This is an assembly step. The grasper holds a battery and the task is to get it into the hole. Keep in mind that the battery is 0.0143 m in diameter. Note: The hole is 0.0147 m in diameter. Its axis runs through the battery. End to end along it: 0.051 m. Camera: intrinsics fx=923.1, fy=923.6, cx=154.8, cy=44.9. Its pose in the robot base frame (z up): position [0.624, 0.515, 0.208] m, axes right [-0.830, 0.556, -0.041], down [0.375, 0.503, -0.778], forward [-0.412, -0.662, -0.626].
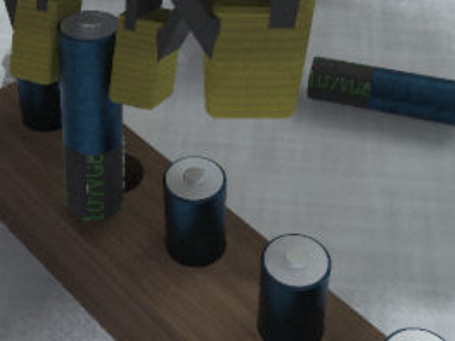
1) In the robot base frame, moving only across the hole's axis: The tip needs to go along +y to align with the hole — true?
No

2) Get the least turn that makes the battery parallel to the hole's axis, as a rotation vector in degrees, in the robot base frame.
[-6, 7, 0]

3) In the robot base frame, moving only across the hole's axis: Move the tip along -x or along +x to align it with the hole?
-x

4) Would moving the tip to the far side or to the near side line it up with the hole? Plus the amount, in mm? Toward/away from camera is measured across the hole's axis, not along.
Far side, 12.3 mm

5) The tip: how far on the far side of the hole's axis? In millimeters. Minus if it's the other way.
-12.3

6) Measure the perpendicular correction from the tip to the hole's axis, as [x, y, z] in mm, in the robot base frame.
[-11.0, -8.3, 0.0]

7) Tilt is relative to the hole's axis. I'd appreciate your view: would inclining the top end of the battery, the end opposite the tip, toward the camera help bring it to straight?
Yes

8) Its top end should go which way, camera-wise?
Toward the camera.
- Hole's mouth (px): (116, 173)
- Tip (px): (94, 202)
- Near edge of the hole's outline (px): (118, 194)
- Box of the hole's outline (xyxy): [87, 153, 144, 194]
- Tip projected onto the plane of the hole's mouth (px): (96, 212)
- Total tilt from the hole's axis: 9 degrees
